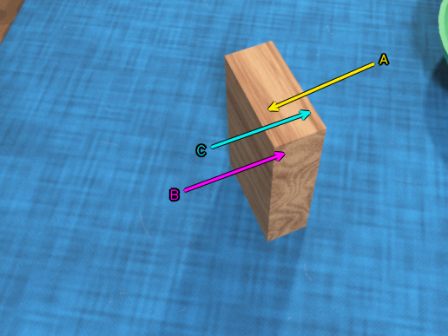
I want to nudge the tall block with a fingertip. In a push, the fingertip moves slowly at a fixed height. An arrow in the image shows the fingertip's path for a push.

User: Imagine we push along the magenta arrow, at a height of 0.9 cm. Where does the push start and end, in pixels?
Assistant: From [185, 190] to [283, 154]

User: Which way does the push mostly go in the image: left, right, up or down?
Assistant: right

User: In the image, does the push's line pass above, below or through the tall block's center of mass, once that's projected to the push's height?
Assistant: Above it

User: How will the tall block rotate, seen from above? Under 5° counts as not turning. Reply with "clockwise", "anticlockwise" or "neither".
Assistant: clockwise
